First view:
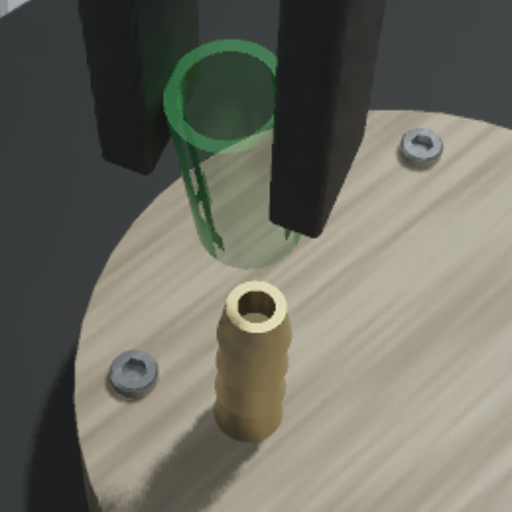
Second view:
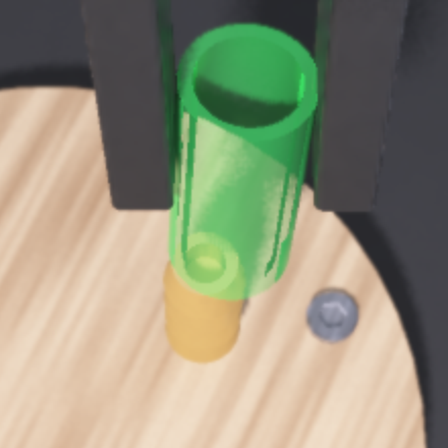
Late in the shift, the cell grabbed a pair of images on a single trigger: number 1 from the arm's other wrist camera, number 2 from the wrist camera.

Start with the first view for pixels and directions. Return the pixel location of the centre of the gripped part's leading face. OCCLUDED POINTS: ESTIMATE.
[250, 219]

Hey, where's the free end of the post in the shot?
[256, 306]

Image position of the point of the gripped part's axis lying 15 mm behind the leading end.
[239, 156]

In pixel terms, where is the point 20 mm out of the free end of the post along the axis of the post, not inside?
[264, 204]

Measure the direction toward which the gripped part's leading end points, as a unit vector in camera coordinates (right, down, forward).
[0.03, 0.41, 0.91]

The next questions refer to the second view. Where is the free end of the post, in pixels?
[205, 263]

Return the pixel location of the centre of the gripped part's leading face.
[229, 247]

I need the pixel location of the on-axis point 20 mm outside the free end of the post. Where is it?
[207, 198]

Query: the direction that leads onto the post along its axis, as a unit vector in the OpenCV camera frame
[-0.09, 0.32, 0.94]

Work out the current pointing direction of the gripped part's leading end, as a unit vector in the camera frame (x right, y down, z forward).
[-0.11, 0.51, 0.85]

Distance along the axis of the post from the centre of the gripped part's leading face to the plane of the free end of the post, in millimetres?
13 mm

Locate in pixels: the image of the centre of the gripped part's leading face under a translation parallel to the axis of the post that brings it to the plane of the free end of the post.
[226, 285]

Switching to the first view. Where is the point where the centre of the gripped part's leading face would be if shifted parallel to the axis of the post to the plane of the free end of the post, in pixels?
[246, 283]

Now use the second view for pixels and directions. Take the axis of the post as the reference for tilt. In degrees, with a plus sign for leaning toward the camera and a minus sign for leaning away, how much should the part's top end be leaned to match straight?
+12°

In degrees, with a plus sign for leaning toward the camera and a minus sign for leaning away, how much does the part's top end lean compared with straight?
-12°

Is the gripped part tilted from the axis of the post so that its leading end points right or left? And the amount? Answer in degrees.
left, 1 deg

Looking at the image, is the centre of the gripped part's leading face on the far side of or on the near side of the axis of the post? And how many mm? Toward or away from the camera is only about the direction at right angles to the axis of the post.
near side, 2 mm

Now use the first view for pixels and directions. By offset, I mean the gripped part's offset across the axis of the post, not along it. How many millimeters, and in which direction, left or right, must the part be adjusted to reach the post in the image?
1 mm, right

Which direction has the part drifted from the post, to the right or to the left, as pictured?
It has drifted to the left.
